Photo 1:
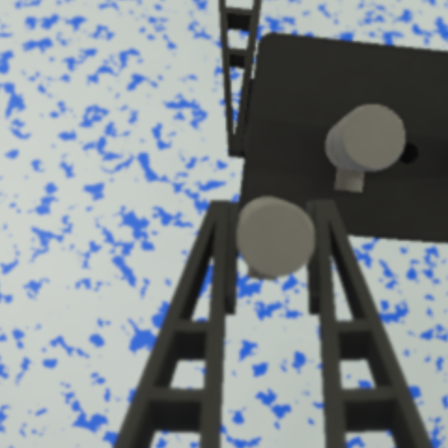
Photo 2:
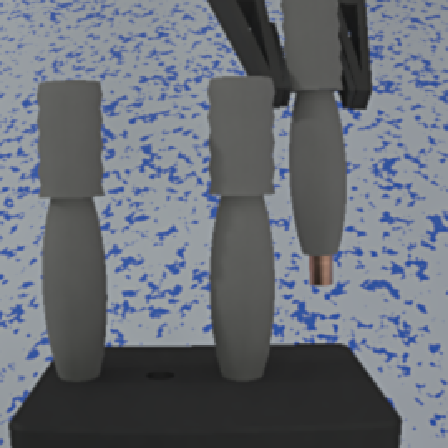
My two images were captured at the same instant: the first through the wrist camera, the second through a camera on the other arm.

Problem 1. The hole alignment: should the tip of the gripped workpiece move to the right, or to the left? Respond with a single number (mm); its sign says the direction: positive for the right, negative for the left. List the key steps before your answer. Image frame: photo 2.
Tip at (321, 284), hole at (160, 375)
Gap along the axis ≈ 9.7 mm
Pushed straight in, it lands at (319, 345)
Its miss has a component of 159.4 px to the right
Scale that way ≈ 6.86 px/mm
Offset = 159.4 / 6.86 = 23.2 mm
Answer: -23.2
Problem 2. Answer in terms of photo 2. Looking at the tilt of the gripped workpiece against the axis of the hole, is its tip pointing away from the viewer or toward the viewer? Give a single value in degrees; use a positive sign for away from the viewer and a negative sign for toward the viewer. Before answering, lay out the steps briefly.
Tip at (321, 284)
30 mm back along its center line: (314, 87)
If it were straight, that would be at (321, 87)
The difference has a component of 0.5 px toward the viewer
At about 0.89 px/mm, that's 0.5 / 0.89 = 0.6 mm
Its tail end leans asin(0.6 / 30) = 1° that way, so its tip points away from the viewer
Answer: 1
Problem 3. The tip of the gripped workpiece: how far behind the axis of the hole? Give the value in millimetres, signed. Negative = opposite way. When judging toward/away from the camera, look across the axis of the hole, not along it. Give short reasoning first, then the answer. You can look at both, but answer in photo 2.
Tip at (321, 284), hole at (160, 375)
Gap along the axis ≈ 9.7 mm
Pushed straight in, it lands at (319, 345)
Its miss has a component of 30.5 px away from the viewer
Scale that way ≈ 1.96 px/mm
Offset = 30.5 / 1.96 = 15.6 mm
Answer: 15.6
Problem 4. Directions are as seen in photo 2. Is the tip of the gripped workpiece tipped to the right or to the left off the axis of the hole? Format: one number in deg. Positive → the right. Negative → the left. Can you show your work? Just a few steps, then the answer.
Tip at (321, 284)
30 mm back along its center line: (314, 87)
If it were straight, that would be at (321, 87)
The difference has a component of 7.6 px to the left
At about 6.6 px/mm, that's 7.6 / 6.6 = 1.2 mm
Its tail end leans asin(1.2 / 30) = 2° that way, so its tip points to the right
Answer: 2
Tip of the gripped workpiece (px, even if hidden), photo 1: (264, 221)
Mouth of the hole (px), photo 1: (408, 153)
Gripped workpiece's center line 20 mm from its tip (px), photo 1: (268, 228)
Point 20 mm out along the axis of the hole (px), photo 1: (429, 149)
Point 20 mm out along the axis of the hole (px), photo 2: (156, 229)
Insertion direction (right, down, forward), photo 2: [0.01, 0.99, 0.15]
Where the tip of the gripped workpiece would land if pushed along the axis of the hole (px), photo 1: (264, 218)
